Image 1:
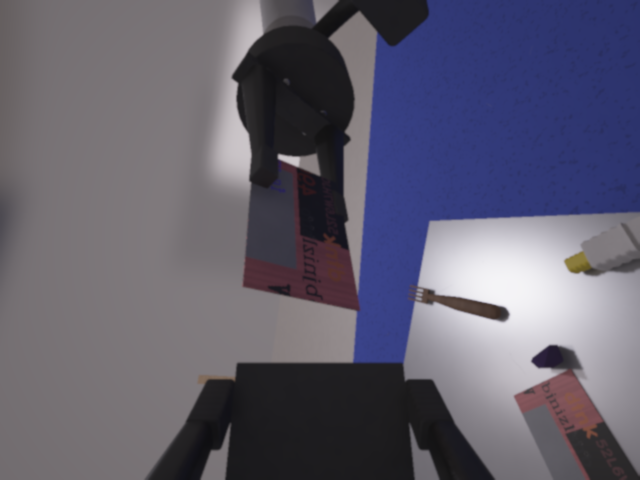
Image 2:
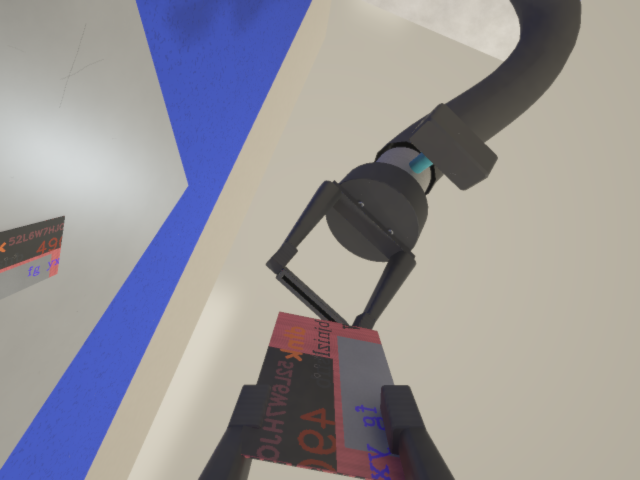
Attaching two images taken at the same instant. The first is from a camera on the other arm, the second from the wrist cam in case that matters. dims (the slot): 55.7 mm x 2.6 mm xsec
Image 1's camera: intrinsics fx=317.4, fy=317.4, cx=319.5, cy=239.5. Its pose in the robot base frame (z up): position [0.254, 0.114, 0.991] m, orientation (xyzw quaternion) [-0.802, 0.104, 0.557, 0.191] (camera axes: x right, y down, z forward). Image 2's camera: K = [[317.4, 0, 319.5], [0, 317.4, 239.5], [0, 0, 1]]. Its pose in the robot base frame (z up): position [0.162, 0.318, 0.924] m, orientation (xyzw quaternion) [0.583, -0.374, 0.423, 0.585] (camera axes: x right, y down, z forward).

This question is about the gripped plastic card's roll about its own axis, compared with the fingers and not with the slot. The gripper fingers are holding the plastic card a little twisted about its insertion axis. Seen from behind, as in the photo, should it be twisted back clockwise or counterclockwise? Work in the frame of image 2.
Counterclockwise

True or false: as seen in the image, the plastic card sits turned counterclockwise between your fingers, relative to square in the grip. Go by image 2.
False

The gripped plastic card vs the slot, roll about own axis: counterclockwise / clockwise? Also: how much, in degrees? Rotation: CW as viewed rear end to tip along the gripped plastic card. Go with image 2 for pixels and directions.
31 deg counterclockwise

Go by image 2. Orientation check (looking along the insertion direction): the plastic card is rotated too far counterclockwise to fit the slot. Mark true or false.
True

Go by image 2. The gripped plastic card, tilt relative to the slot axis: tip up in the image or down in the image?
Up

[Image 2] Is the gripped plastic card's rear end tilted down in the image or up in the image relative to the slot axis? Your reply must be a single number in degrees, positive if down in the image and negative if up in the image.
15

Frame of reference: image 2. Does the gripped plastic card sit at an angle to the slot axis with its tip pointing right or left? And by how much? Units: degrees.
7 deg right

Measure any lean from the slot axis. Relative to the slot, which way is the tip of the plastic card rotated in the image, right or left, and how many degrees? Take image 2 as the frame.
Right, 7 degrees

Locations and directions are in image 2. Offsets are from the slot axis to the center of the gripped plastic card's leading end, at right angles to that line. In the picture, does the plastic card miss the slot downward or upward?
It misses downward in the picture.

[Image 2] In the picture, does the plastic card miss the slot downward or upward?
It misses downward in the picture.

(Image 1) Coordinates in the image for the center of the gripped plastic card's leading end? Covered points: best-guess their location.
(306, 300)

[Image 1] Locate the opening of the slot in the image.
(320, 362)

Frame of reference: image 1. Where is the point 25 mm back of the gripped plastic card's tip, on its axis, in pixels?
(303, 251)

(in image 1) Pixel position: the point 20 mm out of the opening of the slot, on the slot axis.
(320, 309)

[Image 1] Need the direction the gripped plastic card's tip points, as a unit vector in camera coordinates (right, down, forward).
[0.08, 0.77, -0.63]

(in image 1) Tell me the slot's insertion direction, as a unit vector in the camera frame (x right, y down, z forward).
[0.00, 0.91, -0.41]

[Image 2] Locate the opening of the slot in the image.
(316, 306)

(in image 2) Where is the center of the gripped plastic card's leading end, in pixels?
(328, 321)

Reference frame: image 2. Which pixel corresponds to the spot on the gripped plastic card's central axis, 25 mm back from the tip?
(328, 347)

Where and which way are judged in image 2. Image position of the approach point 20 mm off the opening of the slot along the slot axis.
(320, 313)

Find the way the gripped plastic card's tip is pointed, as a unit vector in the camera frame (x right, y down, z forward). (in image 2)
[0.02, -0.23, 0.97]

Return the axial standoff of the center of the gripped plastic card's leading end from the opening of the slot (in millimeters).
23.8

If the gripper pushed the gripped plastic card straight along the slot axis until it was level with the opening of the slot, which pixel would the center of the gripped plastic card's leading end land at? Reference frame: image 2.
(323, 312)

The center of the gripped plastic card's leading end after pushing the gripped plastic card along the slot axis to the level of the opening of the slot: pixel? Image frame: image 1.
(305, 362)

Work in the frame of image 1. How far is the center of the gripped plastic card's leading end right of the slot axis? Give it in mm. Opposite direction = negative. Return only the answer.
-5.5

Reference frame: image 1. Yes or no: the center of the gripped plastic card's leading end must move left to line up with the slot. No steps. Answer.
No

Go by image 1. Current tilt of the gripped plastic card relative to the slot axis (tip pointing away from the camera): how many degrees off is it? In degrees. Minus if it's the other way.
-15

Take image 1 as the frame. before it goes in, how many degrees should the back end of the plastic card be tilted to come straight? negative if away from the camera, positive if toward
+15°

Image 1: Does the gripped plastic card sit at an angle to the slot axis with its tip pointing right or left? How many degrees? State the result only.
4 deg right
